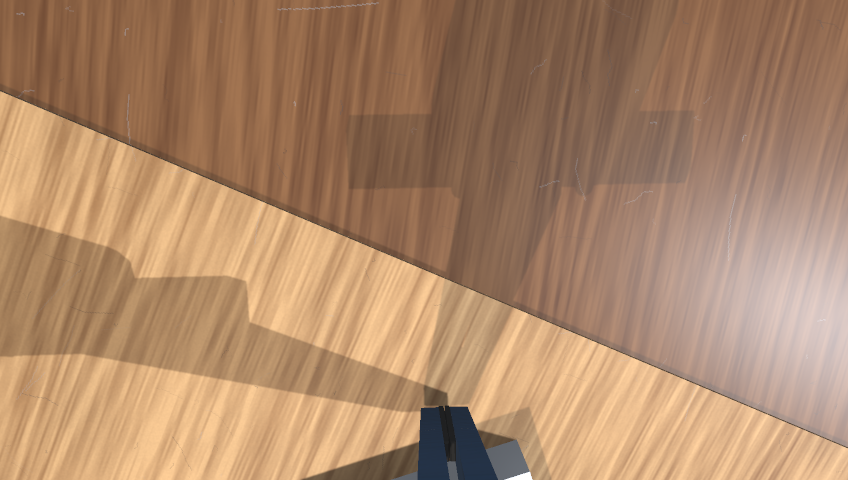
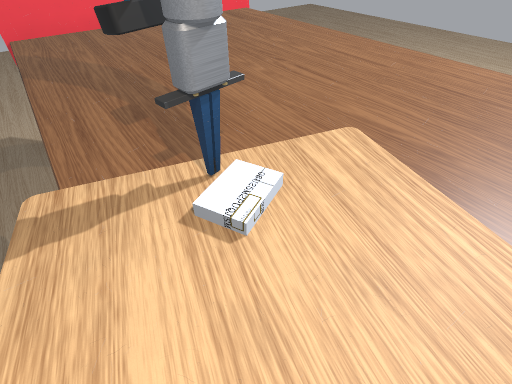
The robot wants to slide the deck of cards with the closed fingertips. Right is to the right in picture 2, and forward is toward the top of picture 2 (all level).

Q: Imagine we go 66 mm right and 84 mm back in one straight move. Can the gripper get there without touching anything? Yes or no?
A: No
